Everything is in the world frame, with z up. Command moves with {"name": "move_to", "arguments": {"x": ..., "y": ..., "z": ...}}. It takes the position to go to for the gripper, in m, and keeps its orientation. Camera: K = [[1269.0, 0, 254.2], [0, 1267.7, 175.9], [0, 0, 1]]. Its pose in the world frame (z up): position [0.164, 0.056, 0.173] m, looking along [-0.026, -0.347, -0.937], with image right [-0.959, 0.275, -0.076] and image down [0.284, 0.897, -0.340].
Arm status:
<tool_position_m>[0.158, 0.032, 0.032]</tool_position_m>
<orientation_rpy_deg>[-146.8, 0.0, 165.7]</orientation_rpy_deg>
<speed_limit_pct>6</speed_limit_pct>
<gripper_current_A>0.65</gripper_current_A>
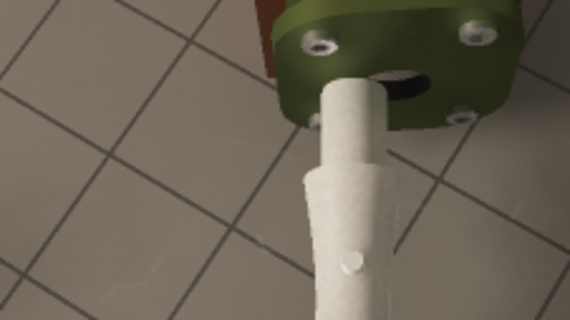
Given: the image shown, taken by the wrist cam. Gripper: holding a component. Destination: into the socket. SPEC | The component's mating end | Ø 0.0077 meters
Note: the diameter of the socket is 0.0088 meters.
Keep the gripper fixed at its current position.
{"name": "move_to", "arguments": {"x": 0.158, "y": 0.032, "z": 0.032}}
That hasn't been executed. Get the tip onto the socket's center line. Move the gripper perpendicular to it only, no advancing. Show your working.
Now at [0.158, 0.032, 0.032]
Move by [-0.005, 0.001, 0.000]
x: 0.158 - 0.005 = 0.153
y: 0.032 + 0.001 = 0.033
z: 0.032 + 0.000 = 0.032
So: {"name": "move_to", "arguments": {"x": 0.153, "y": 0.033, "z": 0.032}}
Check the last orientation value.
[-146.8, 0.0, 165.7]
